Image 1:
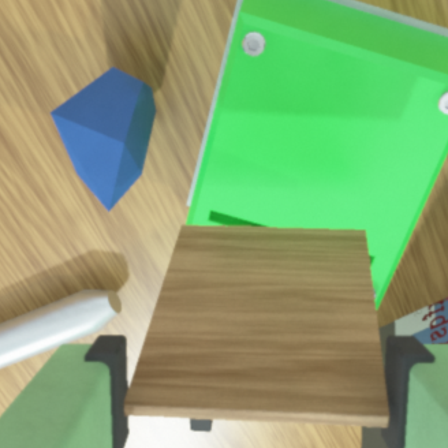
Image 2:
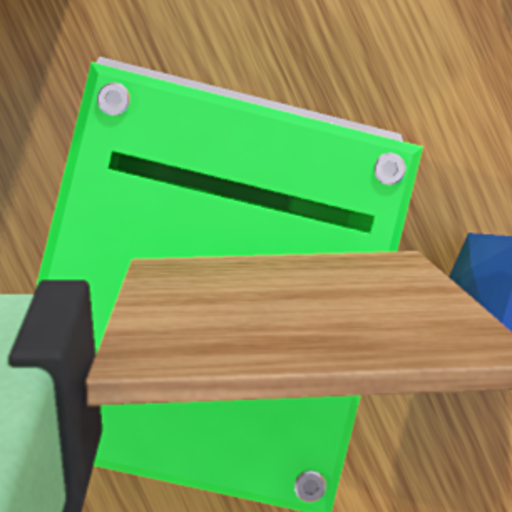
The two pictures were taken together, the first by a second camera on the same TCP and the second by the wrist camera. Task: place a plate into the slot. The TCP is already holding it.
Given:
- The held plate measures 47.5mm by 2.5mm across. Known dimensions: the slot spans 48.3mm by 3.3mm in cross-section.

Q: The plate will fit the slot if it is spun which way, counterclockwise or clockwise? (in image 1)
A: clockwise
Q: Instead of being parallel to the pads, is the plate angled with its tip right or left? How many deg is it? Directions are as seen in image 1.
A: Right, 5°
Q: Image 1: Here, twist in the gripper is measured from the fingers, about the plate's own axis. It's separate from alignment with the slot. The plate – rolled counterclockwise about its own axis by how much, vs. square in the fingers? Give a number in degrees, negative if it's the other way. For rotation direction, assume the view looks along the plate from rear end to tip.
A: 1
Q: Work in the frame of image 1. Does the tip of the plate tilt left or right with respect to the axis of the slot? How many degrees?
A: Left, 1°
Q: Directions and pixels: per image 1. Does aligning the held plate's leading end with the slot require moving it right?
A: Yes
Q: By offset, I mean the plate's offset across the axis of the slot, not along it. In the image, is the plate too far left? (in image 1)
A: Yes
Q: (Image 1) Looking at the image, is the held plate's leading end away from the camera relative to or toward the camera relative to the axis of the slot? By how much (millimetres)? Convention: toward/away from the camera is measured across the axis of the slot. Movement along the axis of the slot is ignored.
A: Toward, 10.8 mm
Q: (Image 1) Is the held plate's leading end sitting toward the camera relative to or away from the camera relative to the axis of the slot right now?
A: Toward
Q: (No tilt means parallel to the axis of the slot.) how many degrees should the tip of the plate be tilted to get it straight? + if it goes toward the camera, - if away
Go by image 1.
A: +4°
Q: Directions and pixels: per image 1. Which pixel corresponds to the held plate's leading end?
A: [273, 231]
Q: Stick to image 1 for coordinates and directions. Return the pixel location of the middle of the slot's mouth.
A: [291, 238]
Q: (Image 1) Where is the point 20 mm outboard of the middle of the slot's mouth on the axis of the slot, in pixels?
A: [288, 275]
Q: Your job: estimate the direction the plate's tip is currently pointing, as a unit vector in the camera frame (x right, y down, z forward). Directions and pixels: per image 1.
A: [0.09, -0.56, 0.83]
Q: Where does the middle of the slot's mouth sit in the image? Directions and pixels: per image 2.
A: [242, 192]
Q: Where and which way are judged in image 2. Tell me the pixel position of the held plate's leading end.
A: [276, 262]
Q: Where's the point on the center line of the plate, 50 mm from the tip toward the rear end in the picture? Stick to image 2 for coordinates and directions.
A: [299, 323]
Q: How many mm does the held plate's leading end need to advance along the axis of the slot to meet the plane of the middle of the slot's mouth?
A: 16.8 mm
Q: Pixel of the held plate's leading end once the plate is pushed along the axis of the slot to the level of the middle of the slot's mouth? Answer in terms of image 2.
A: [269, 254]
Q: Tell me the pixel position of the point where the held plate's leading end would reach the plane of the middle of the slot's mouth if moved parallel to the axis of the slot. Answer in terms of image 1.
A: [276, 201]
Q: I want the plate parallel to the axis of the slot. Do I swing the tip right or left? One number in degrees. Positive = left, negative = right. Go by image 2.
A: 1
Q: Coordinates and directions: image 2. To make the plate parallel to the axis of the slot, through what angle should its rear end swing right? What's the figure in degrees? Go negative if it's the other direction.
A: 1
